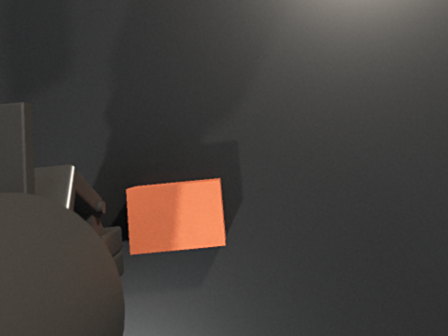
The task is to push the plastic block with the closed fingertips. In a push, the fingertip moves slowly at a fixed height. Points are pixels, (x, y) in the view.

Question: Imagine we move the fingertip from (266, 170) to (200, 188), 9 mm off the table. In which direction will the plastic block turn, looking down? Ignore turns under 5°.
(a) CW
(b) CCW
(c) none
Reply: b
